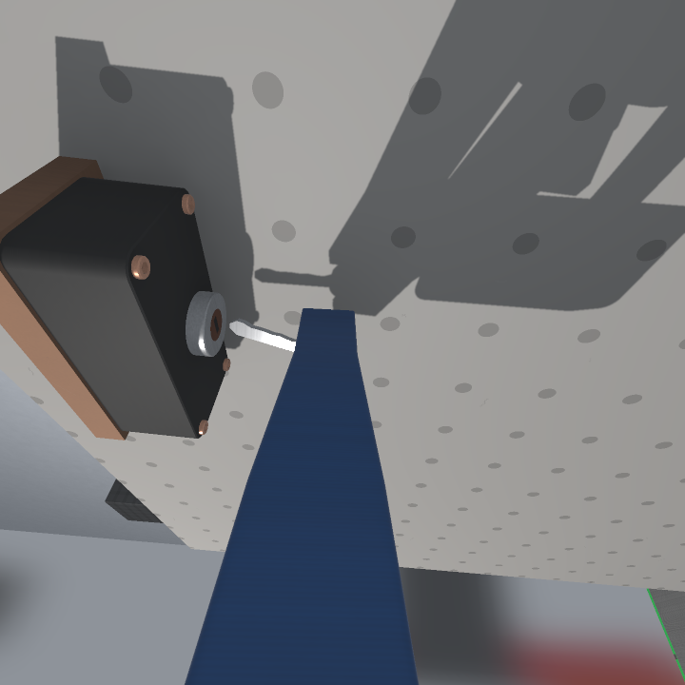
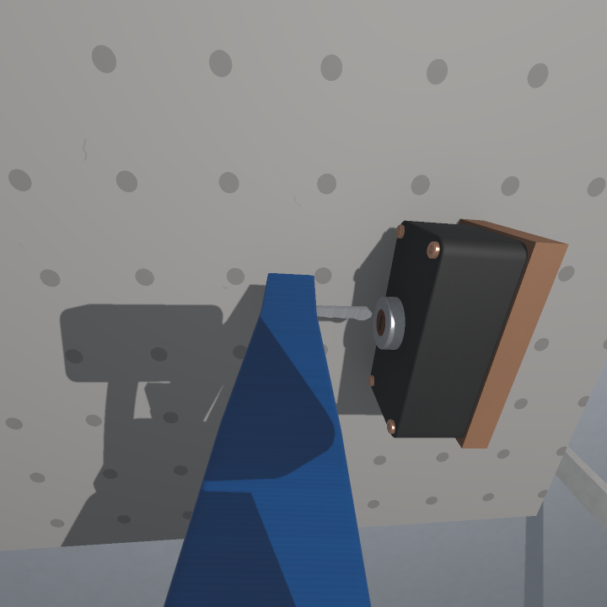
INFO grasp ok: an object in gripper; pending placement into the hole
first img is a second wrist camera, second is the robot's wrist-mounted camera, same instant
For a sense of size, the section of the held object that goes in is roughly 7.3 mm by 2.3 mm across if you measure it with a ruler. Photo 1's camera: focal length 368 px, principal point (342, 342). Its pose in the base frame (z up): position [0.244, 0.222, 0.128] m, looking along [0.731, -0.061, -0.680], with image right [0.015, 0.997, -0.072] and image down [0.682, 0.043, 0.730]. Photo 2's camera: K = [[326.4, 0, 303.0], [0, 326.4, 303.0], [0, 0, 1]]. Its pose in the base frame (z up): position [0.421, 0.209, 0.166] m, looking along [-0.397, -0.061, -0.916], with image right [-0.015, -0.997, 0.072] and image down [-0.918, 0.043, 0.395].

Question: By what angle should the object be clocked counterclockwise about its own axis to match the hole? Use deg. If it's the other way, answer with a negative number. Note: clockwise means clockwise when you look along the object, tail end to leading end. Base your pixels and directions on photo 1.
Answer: 12
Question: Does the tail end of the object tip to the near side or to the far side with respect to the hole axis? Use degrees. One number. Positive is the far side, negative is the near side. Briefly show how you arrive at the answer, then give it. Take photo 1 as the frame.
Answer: If it were straight, the object would be seen about 74° from end-on
It's seen about 69° from end-on
Its tail end leans 74 - 69 = 5° to the near side, so its leading end points to the far side
Answer: -5
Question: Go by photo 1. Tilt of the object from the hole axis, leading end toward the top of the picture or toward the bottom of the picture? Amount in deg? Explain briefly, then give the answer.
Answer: Leading end at (230, 324)
20 mm back along its center line: (275, 337)
If it were straight, that would be at (278, 329)
The difference has a component of 8.3 px toward the bottom of the picture
At about 2.39 px/mm, that's 8.3 / 2.39 = 3.5 mm
Its tail end leans asin(3.5 / 20) = 10° that way, so its leading end points toward the top of the picture
Answer: up, 10°
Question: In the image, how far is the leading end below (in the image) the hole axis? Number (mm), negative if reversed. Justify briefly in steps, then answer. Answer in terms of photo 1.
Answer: Leading end at (230, 324), hole at (216, 324)
Gap along the axis ≈ 4.5 mm
Pushed straight in, it lands at (220, 323)
Its miss has a component of 2.3 px toward the top of the picture
Scale that way ≈ 2.41 px/mm
Offset = 2.3 / 2.41 = 1.0 mm
Answer: -1.0
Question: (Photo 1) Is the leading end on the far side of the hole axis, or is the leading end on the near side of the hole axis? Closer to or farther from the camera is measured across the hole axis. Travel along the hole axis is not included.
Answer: far side
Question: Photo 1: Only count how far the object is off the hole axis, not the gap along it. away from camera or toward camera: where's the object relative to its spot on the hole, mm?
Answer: away from camera, 4.7 mm
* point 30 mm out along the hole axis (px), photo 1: (289, 332)
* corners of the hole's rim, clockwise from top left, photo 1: (215, 315), (219, 329), (216, 334), (213, 320)
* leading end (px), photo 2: (370, 314)
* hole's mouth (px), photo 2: (380, 322)
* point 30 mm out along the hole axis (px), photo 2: (320, 320)
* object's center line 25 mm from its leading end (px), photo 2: (324, 313)
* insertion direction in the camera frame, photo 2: [0.99, 0.04, 0.10]
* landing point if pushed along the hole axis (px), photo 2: (379, 314)
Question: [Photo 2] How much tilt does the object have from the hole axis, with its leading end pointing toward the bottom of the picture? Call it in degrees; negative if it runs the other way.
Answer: -1
